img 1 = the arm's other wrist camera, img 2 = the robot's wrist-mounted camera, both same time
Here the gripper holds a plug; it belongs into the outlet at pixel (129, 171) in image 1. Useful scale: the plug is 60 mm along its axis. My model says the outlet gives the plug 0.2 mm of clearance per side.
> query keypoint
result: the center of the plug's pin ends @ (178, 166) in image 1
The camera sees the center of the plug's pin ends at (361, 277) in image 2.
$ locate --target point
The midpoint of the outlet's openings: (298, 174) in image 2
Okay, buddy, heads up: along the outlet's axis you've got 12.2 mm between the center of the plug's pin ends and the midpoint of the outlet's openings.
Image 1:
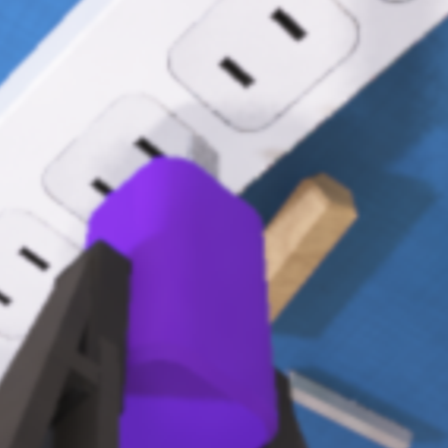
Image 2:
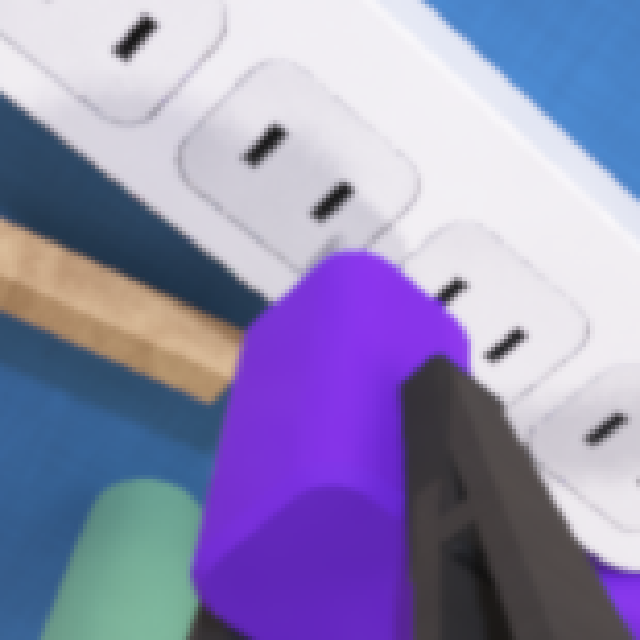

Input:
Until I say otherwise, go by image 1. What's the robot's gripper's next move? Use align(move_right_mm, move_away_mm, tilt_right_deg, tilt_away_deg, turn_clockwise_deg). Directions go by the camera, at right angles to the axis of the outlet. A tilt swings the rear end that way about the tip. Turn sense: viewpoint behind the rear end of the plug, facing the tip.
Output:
align(-8.9, 9.5, 1, -2, 0)
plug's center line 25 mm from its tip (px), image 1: (174, 256)
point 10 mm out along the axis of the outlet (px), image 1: (126, 201)
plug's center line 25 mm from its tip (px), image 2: (352, 381)
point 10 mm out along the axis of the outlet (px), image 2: (295, 207)
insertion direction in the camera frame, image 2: [0.02, -0.52, 0.85]
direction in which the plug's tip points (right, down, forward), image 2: [0.06, -0.51, 0.86]
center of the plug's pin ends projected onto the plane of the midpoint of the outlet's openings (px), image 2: (362, 234)
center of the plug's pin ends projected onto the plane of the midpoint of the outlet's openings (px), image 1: (179, 131)
